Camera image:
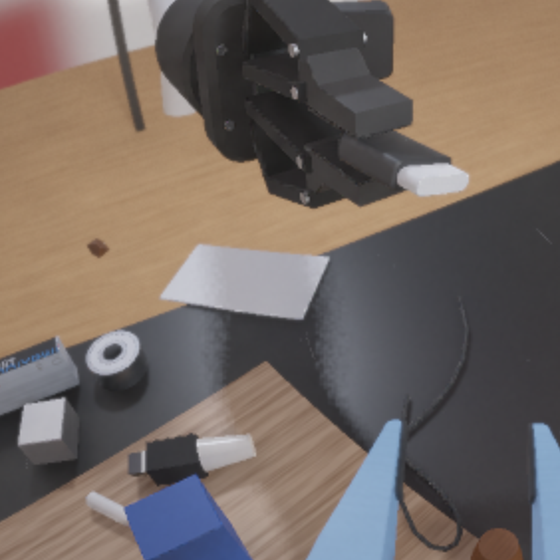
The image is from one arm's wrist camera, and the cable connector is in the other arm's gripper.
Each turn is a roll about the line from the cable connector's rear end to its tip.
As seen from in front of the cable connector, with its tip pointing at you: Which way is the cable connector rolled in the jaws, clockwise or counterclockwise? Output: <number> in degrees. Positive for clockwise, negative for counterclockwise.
15
